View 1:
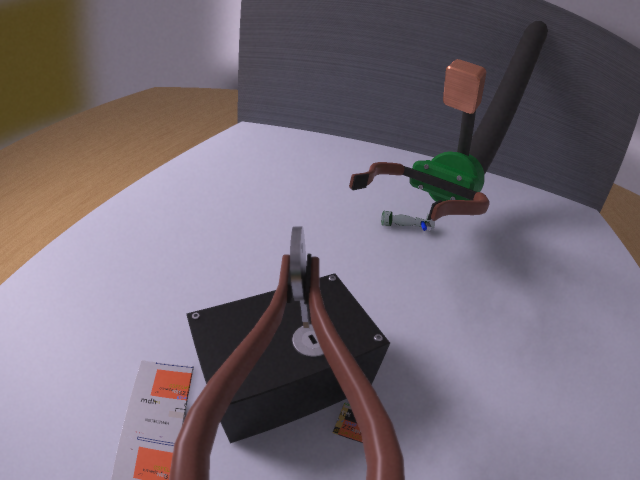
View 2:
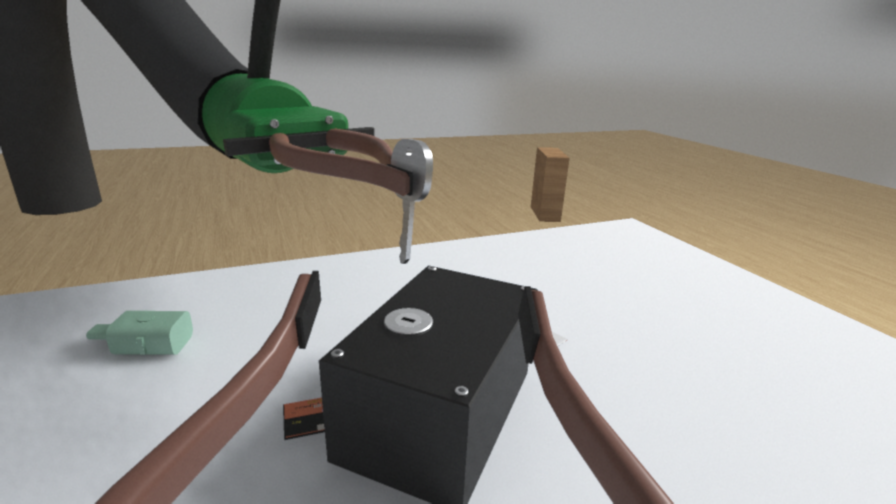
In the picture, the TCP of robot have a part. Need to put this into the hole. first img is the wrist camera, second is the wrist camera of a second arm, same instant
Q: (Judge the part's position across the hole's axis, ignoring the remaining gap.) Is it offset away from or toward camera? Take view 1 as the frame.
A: Toward
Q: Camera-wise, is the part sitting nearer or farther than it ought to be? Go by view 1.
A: nearer
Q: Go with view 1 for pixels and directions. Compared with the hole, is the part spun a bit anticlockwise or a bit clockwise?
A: clockwise
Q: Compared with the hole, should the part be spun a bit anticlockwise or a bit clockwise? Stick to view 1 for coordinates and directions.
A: anticlockwise
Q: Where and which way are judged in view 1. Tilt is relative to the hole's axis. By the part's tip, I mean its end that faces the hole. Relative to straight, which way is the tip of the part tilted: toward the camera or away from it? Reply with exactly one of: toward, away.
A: away
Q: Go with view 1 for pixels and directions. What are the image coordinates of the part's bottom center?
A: [306, 327]
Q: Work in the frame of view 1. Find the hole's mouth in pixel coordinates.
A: [312, 339]
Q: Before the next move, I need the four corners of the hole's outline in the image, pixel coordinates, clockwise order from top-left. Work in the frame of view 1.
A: [307, 335], [312, 334], [317, 342], [313, 344]
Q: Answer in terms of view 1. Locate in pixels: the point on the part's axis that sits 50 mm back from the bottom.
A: [297, 250]
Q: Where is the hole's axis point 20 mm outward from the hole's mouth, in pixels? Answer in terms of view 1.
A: [315, 316]
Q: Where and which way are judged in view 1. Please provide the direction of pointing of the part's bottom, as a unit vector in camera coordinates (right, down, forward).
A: [0.04, 0.77, 0.64]
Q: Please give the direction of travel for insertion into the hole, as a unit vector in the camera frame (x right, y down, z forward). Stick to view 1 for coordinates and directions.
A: [-0.09, 0.80, 0.59]
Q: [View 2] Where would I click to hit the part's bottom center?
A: [403, 263]
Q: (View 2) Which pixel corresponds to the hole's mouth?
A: [408, 319]
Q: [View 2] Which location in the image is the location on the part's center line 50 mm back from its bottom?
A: [411, 154]
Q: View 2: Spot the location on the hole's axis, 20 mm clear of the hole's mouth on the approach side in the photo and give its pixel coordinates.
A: [408, 281]
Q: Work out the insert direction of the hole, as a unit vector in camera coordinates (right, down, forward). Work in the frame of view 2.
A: [-0.04, 0.91, 0.41]
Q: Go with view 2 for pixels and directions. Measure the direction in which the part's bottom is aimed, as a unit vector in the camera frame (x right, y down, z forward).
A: [-0.10, 0.95, 0.28]
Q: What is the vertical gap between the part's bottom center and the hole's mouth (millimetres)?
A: 23.8 mm
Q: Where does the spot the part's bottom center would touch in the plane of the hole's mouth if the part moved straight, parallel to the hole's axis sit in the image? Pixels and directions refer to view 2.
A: [403, 307]
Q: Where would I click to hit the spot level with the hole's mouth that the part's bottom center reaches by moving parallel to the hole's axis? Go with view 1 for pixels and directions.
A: [303, 354]
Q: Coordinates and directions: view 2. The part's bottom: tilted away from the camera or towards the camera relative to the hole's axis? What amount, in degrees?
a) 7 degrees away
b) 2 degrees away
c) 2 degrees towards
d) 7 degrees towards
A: d
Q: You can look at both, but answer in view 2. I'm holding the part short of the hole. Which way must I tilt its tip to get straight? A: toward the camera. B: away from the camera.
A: B
